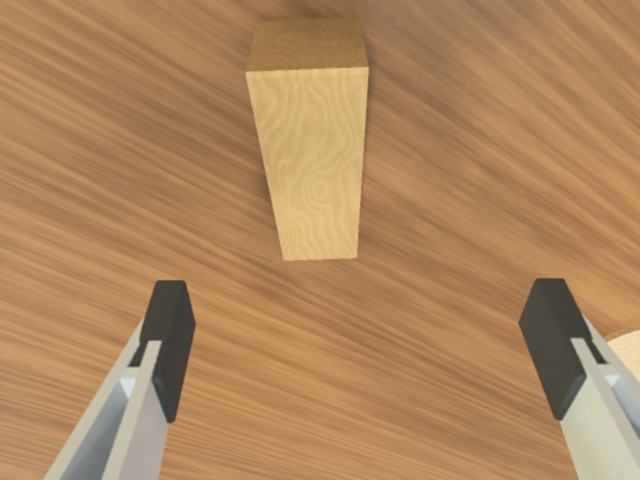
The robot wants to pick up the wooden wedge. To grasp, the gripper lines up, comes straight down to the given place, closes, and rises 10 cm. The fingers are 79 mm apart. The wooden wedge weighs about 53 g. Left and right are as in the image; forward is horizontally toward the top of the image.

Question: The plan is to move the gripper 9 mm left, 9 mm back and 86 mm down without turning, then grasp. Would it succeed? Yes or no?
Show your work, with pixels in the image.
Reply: Open fingertips: [213, 145] and [426, 144]
Their height above the table: 17 mm
Way in: clear.
The fingers overlap it by 14 mm from their tips.
Width at the pads: 35 mm
Once gripped, the pads press on it head-on.
Weight: about 53 g
Center of mass: [313, 140], 1 mm horizontally from the middle of where it's gripped
The pads can hold that.
Answer: Yes

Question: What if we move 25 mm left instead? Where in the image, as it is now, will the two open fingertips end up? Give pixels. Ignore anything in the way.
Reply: [86, 303] and [420, 301]
